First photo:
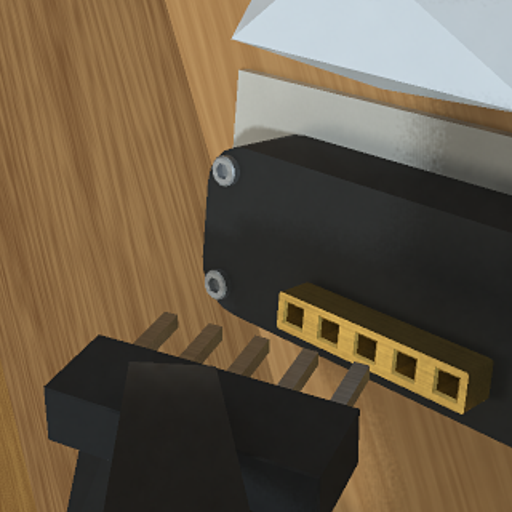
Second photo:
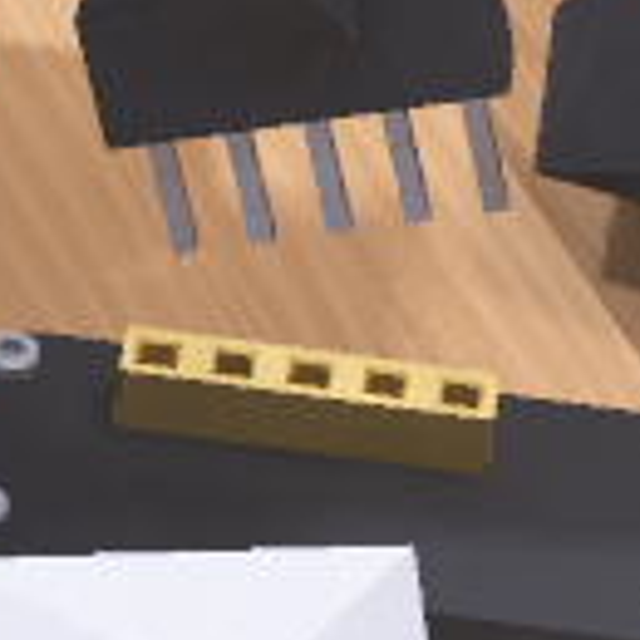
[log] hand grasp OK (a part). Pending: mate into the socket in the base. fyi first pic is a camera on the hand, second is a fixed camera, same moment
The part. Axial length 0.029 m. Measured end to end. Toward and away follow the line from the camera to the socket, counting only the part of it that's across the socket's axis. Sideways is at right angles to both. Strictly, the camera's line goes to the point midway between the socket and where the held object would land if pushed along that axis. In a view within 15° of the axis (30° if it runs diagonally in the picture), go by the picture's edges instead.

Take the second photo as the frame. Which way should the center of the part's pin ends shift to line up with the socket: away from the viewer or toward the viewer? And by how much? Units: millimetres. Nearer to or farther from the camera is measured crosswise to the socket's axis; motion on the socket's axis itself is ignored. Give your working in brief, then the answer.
The second photo: leading end at (341, 227), socket at (309, 371)
The first photo: leading end at (262, 343), socket at (364, 348)
Let g be the gap along the axis, d the offset away from the second photo's camera, and s the offset to the right in the second photo
s ≈ 1.5 mm
In the second photo it looks 14.7 mm out along the axis: 0.77 g + 0.64 d = 14.7
In the first photo it looks -7.1 mm across the axis (down is positive): 0.76 d - 0.65 s = -7.1
Solving: g = 25.8 mm, d = -8.1 mm
Final answer: 8.1 mm away

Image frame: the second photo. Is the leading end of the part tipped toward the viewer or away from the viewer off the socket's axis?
toward

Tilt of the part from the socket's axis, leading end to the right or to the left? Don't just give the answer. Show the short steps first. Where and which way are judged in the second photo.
Leading end at (341, 227)
10 mm back along its center line: (320, 140)
If it were straight, that would be at (350, 149)
The difference has a component of 30.8 px to the left
At about 10.03 px/mm, that's 30.8 / 10.03 = 3.1 mm
Its tail end leans asin(3.1 / 10) = 18° that way, so its leading end points to the right
Final answer: right
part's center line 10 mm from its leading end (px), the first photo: (234, 378)
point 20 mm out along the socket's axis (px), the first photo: (290, 383)
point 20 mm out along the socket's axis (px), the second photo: (327, 222)
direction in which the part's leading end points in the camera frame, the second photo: [0.23, 0.91, 0.36]
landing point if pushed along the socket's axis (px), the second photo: (317, 423)
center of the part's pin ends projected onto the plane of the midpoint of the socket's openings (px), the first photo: (362, 302)
